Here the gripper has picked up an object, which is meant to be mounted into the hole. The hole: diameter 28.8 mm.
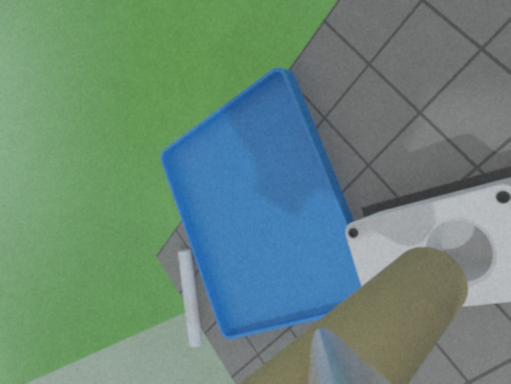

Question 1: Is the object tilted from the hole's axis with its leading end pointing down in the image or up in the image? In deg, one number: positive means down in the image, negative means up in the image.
-5

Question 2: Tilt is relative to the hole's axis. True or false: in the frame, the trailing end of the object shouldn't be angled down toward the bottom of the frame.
True

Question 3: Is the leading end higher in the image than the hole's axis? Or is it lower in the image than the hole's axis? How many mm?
Lower, 1.1 mm

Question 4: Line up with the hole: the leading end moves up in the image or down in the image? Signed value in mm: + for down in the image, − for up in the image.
-1.1

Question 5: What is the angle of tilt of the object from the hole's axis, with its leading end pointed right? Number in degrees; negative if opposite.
2

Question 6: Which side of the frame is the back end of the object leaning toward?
Left
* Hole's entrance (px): [456, 252]
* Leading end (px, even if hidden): [430, 280]
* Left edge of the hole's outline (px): [424, 247]
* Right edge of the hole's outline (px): [492, 258]
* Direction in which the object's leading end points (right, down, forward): [0.64, -0.20, 0.74]
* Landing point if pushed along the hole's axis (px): [457, 254]
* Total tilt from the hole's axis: 5°
